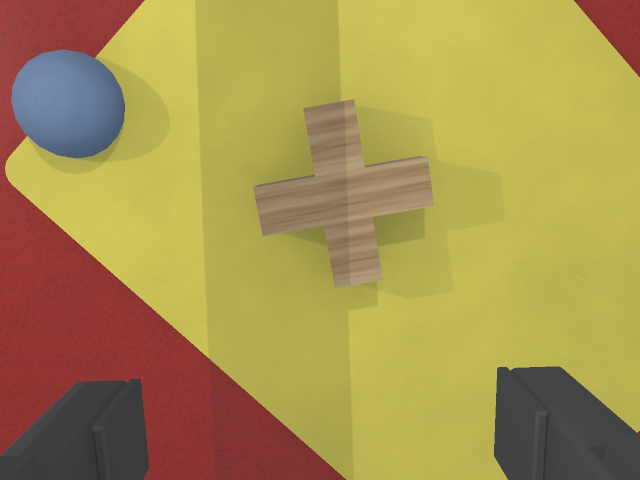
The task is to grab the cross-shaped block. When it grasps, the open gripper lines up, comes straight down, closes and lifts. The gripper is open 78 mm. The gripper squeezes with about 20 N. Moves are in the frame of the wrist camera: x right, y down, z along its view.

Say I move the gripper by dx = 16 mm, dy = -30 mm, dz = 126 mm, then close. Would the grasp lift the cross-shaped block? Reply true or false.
true
